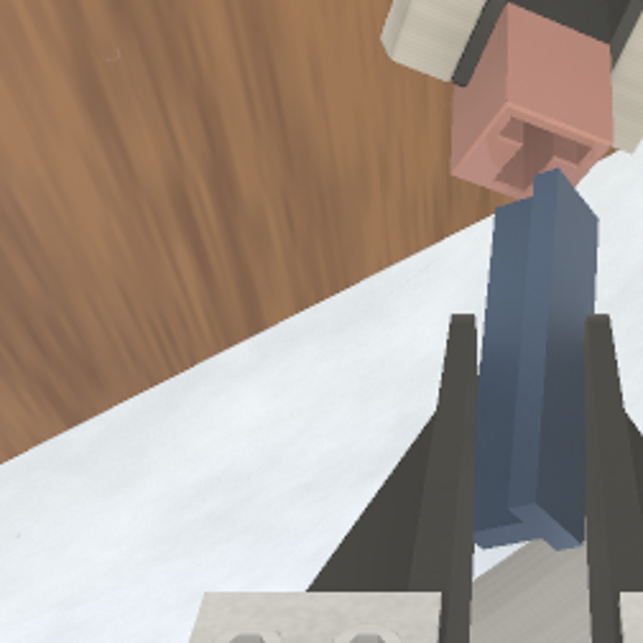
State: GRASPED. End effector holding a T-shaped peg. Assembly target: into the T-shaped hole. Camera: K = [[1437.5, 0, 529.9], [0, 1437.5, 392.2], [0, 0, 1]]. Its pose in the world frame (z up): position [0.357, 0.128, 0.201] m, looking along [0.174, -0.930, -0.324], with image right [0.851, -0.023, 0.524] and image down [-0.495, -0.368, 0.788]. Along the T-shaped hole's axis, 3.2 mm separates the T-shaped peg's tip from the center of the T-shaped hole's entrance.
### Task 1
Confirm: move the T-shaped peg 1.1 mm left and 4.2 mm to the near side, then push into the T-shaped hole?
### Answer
Not yet. Tilt the T-shaped peg's rear end 4° right, pivoting on its tip. Twist it 32° counterclockwise, as seen from its rear end. Then make that move, and push it straight in.
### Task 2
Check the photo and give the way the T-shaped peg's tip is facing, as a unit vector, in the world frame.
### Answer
[0.56, -0.18, -0.80]
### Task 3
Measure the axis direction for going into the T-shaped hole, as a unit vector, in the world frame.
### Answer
[0.51, -0.19, -0.84]
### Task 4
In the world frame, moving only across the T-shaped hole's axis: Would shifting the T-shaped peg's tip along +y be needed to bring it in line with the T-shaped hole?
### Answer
Yes
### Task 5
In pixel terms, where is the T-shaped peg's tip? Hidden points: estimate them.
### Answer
(540, 205)
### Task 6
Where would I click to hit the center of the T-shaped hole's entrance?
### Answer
(531, 161)
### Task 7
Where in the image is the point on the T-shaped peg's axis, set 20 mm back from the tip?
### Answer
(530, 345)
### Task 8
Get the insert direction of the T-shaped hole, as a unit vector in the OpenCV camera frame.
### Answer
[0.00, -0.84, 0.54]
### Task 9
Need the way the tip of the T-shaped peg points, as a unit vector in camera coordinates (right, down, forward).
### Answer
[0.06, -0.84, 0.53]
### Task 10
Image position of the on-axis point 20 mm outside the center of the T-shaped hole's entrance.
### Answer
(531, 298)
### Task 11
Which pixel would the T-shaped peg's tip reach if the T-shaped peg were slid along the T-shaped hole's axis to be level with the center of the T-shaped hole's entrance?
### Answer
(540, 184)
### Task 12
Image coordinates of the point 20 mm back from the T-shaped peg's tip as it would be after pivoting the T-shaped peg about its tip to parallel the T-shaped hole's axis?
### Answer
(541, 344)
